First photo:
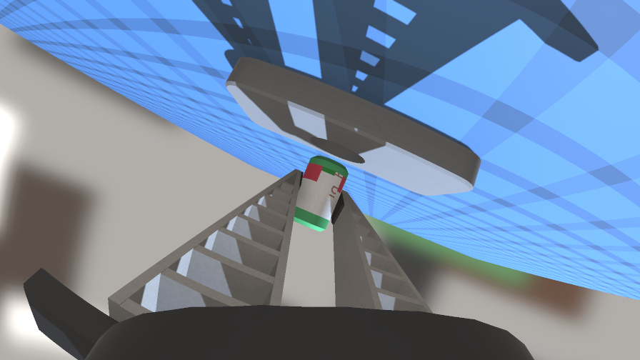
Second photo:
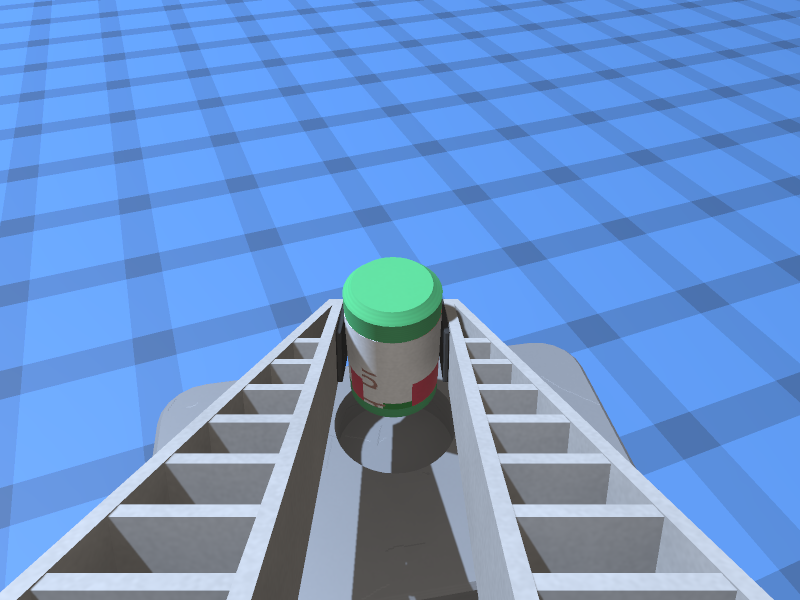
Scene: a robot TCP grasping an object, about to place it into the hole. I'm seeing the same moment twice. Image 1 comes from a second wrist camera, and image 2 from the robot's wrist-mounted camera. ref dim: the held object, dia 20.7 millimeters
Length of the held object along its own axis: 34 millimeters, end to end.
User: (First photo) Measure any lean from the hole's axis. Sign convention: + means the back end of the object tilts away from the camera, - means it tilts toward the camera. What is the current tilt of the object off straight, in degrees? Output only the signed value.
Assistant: -3
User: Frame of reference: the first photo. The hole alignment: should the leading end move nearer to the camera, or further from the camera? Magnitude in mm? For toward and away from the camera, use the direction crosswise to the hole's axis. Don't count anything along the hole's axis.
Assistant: Nearer, 5.7 mm
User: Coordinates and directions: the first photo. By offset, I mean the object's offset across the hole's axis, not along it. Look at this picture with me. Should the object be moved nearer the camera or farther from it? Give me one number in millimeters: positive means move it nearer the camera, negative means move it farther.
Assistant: +5.7 mm
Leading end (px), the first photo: [330, 162]
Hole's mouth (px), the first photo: [337, 150]
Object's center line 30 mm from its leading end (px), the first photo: [307, 218]
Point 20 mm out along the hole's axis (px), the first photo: [320, 188]
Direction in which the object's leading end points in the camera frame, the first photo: [0.39, -0.91, 0.13]
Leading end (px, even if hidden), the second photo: [393, 386]
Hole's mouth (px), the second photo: [395, 420]
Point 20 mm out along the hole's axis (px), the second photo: [395, 363]
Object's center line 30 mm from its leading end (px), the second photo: [392, 296]
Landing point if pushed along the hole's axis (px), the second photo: [394, 402]
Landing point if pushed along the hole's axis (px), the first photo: [335, 152]
